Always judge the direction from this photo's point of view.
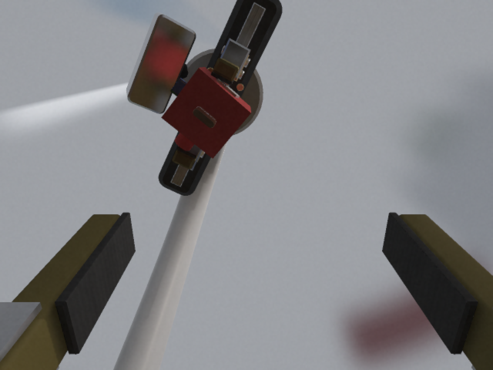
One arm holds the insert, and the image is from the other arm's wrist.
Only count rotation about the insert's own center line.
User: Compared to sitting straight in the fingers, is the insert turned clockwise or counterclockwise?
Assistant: Clockwise
